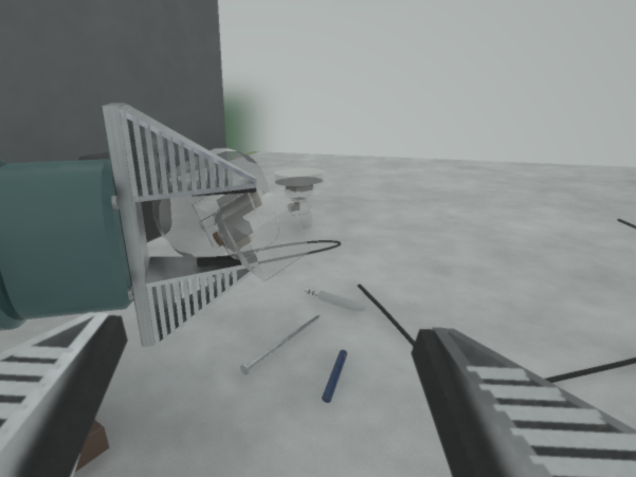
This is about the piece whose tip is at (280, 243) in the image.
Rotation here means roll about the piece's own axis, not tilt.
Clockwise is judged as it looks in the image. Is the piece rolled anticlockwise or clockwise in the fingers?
anticlockwise
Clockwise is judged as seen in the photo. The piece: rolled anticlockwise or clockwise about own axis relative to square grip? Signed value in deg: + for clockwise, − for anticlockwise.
-21
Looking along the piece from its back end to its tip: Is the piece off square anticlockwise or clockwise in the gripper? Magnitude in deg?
21° clockwise
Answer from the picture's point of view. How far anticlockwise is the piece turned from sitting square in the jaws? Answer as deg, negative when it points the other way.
21
